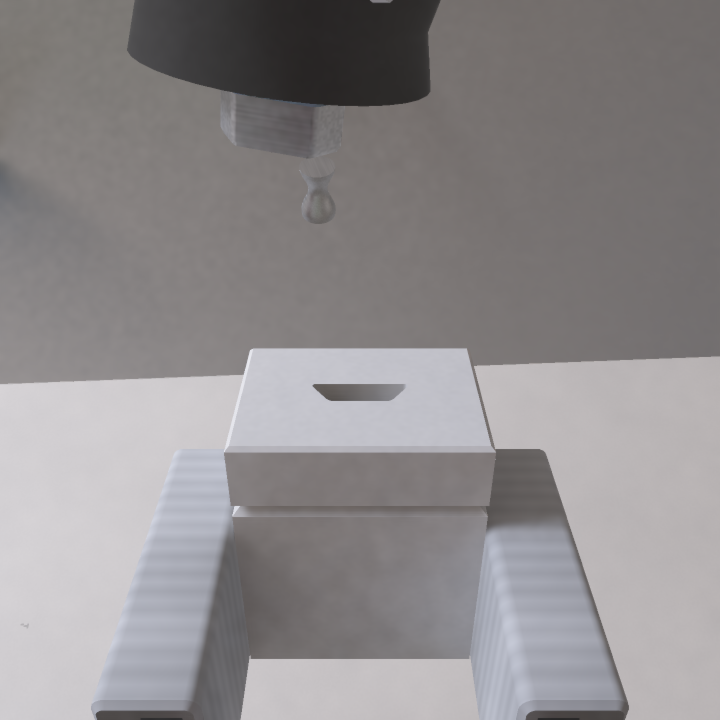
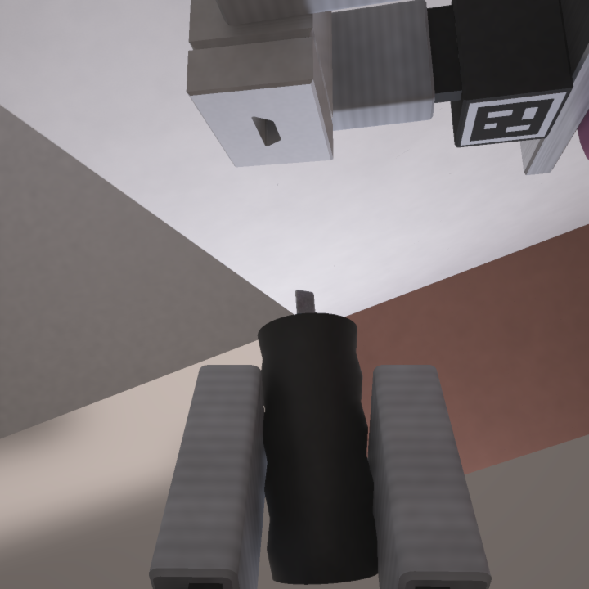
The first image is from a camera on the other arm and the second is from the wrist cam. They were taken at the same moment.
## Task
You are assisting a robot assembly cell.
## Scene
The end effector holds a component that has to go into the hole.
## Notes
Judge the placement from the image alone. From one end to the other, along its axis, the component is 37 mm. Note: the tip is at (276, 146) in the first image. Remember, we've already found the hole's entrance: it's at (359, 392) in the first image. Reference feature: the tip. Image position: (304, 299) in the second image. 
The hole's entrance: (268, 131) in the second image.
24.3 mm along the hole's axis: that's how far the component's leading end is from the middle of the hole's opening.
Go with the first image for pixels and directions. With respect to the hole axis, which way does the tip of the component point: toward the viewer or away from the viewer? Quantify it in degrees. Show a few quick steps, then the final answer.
If it were straight, the component would be seen about 75° from end-on
It's seen about 69° from end-on
Its back end leans 75 - 69 = 6° toward the viewer, so its tip points away from the viewer
=> away, 6 degrees

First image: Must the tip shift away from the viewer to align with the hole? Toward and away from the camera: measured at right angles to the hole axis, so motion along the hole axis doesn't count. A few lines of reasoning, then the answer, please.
The first image: tip at (276, 146), hole at (359, 392)
The second image: tip at (304, 299), hole at (268, 131)
Let g be the gap along the axis, d the offset away from the first image's camera, and s the offset to the right in the first image
s ≈ -6.2 mm
In the first image it looks 17.5 mm out along the axis: 0.83 g + 0.56 d + 0.03 s = 17.5
In the second image it looks 5.8 mm across the axis (right is positive): -0.96 d - 0.28 s = 5.8
Solving: g = 24.2 mm, d = -4.2 mm
=> yes

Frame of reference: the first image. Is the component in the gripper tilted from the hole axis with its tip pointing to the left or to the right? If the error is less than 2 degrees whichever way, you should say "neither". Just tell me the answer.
left

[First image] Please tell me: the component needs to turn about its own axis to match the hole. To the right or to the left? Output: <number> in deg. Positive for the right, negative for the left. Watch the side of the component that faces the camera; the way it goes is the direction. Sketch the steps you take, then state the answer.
Across its tip, its midline runs from (218, 135) to (335, 156)
Matched to the hole, that would run from (215, 138) to (335, 153)
So it's rolled about 8° to the left
=> 8
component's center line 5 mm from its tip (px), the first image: (280, 73)
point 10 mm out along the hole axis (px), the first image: (359, 297)
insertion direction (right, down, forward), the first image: [0.00, 0.85, 0.53]
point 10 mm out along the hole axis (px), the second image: (267, 194)
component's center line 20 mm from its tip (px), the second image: (315, 437)
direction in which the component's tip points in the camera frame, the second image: [-0.06, -0.94, 0.34]
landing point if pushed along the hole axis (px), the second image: (304, 147)
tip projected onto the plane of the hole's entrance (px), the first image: (293, 421)

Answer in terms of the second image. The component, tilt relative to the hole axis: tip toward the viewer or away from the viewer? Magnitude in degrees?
away, 8 degrees

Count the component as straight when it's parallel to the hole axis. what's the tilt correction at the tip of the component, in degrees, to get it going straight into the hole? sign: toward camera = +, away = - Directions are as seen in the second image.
+8°

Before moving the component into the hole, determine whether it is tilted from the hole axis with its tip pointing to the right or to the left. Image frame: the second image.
left

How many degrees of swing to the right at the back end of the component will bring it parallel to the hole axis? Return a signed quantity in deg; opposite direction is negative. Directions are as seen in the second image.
-4
